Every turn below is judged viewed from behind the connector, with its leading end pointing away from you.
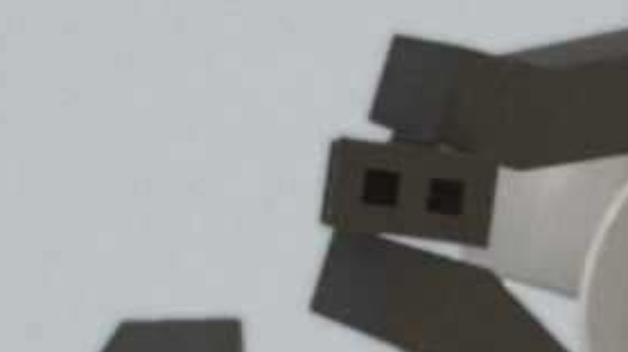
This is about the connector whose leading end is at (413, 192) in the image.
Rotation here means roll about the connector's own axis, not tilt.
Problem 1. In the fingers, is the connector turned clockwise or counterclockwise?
clockwise
